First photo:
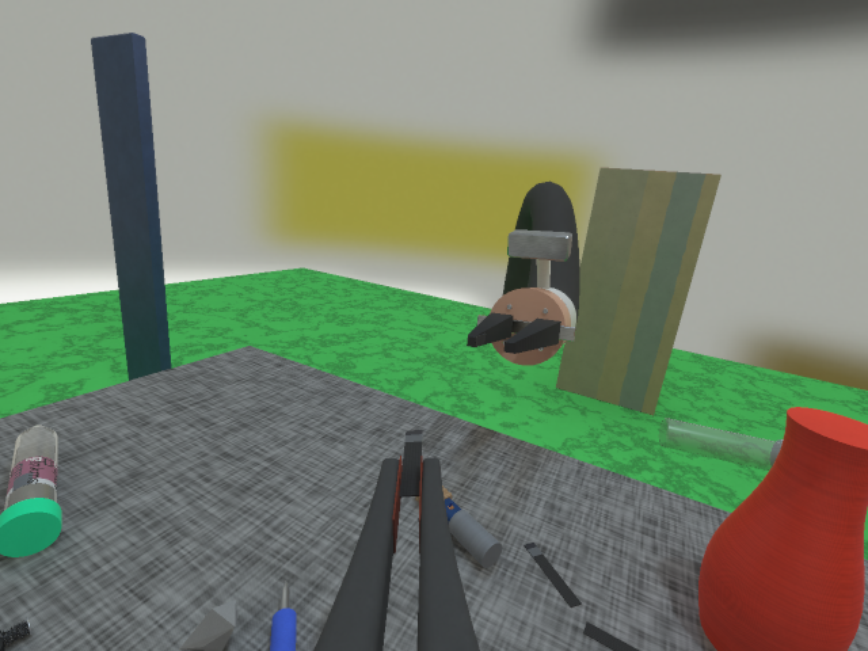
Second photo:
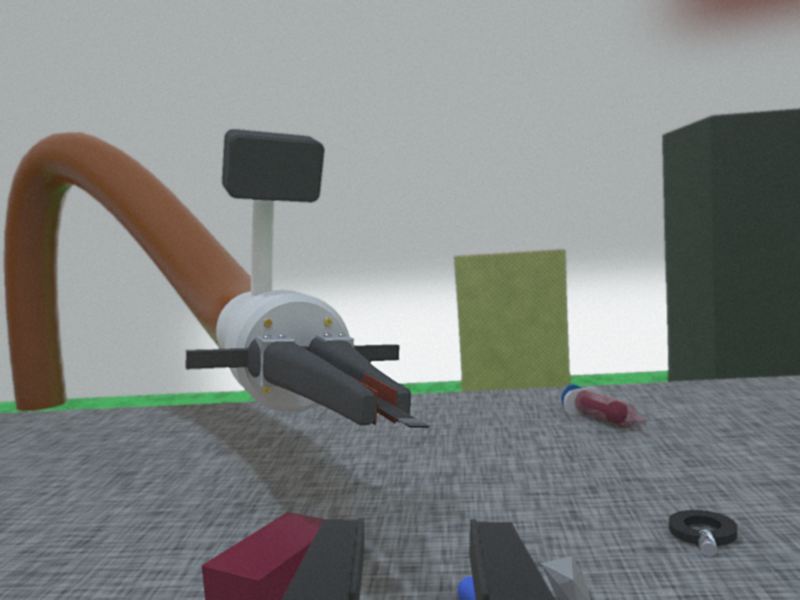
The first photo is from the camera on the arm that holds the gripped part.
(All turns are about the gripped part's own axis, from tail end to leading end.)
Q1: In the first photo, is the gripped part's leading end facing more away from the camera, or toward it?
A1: Away
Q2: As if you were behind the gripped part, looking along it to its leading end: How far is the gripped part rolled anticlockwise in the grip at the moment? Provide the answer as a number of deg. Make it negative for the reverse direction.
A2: 4
